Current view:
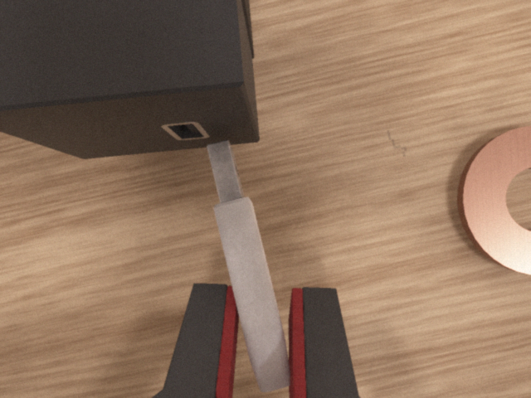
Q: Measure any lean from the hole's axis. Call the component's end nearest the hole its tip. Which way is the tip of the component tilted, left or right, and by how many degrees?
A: Left, 8 degrees
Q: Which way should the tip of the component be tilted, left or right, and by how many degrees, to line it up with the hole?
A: Right, 8 degrees
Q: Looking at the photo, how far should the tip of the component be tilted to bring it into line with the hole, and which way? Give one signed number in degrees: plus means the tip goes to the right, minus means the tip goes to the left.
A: 8°
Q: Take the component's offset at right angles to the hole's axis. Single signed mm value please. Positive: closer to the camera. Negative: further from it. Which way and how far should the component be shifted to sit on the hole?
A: 5.8
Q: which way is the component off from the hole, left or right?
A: right
